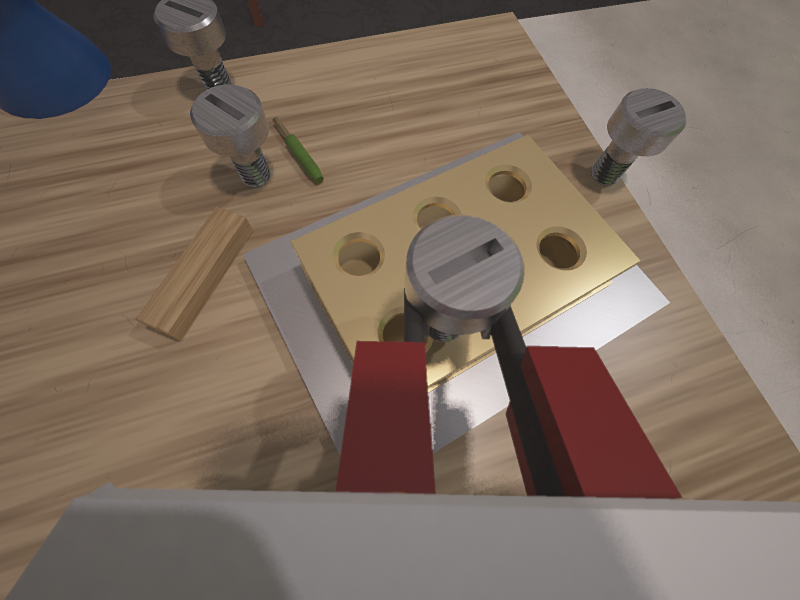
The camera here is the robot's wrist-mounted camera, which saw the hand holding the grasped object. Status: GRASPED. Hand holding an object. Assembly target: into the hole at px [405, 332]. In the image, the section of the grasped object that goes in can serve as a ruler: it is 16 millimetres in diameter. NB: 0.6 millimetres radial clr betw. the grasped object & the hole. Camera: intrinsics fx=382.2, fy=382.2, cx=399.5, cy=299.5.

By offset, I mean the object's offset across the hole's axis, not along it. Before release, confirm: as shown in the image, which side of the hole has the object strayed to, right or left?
Right
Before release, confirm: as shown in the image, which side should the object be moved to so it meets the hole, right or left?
Left
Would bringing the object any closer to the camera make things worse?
No
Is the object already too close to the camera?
No
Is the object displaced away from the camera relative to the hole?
Yes
